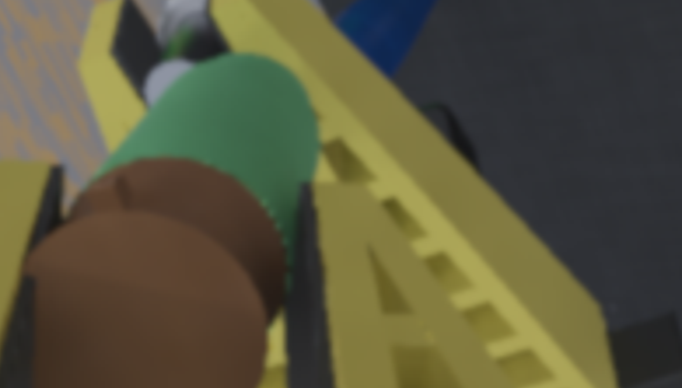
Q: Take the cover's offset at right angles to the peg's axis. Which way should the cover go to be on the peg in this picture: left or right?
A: left
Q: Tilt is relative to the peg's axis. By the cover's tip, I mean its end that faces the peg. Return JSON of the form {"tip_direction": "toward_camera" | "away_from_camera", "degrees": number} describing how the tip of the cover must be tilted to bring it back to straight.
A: {"tip_direction": "toward_camera", "degrees": 10}
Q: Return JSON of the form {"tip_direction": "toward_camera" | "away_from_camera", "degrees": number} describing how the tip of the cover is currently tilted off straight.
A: {"tip_direction": "away_from_camera", "degrees": 10}
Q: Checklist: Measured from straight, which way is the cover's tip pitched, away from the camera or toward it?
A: The tip is pitched 10° away from the camera.
